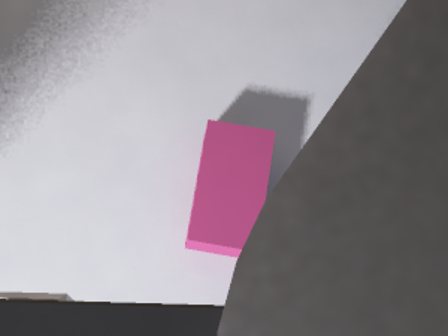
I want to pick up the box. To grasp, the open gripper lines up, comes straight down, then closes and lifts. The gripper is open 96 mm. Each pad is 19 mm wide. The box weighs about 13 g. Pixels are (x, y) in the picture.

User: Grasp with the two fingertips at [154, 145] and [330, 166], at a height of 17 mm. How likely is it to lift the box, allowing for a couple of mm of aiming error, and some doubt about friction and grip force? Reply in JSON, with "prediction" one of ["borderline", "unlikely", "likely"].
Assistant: {"prediction": "borderline"}
